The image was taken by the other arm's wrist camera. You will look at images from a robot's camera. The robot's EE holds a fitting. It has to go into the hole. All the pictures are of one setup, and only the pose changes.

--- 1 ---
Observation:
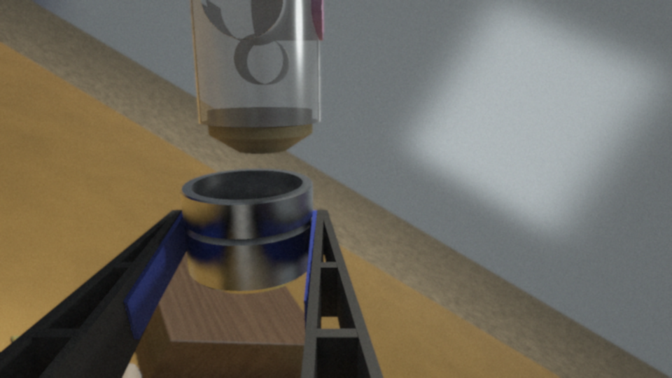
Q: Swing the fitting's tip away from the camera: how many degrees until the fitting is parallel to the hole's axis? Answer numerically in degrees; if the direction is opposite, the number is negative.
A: 2
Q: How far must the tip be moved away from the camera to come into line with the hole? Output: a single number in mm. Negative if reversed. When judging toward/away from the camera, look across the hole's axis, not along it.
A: -4.5
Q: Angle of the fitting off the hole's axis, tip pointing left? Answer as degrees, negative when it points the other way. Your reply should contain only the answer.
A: 0
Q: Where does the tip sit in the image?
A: [262, 150]
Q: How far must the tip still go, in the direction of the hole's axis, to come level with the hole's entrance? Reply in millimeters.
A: 7.9 mm

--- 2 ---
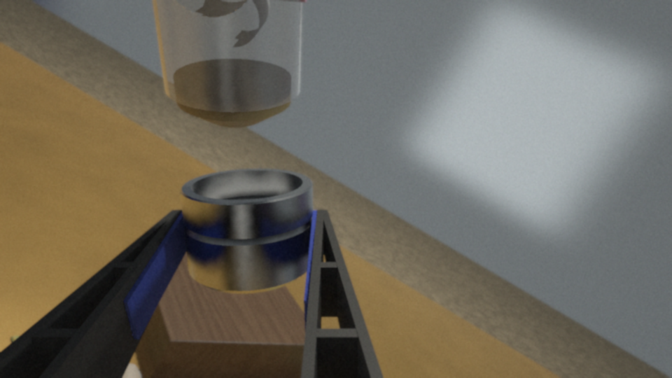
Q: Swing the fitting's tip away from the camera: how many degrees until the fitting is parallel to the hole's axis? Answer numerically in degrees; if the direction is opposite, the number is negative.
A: -16
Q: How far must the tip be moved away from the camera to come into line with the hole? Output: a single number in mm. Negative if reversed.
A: 0.1
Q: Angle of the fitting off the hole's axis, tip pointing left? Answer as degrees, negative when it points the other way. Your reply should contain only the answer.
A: 1
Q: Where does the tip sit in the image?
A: [236, 116]
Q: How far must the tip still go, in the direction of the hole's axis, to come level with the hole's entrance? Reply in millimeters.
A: 17.6 mm
